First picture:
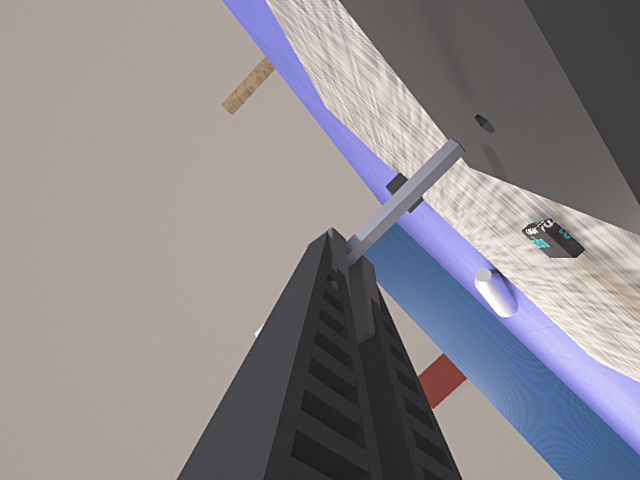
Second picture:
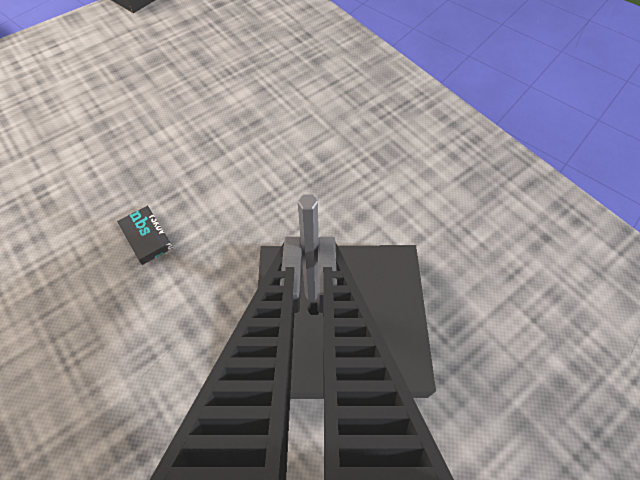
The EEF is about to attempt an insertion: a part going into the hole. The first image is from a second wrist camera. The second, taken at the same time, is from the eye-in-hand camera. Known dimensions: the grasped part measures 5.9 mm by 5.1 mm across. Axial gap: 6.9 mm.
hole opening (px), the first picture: (484, 124)
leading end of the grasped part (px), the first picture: (457, 145)
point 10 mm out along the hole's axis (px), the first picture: (453, 155)
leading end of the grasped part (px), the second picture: (311, 295)
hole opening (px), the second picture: (314, 308)
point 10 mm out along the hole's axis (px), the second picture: (313, 299)
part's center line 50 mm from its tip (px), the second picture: (309, 236)
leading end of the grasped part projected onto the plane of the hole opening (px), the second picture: (312, 301)
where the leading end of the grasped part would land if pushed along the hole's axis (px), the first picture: (478, 124)
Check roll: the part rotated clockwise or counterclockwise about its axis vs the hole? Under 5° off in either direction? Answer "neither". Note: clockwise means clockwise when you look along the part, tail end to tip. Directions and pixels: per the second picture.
neither
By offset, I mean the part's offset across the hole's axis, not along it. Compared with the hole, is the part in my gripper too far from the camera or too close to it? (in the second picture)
It's too far from the camera.
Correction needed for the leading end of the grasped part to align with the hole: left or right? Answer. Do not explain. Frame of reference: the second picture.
right
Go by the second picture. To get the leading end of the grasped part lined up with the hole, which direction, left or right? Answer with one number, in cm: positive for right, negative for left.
0.08
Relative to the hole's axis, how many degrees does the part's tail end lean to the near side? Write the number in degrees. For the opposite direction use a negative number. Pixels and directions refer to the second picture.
0
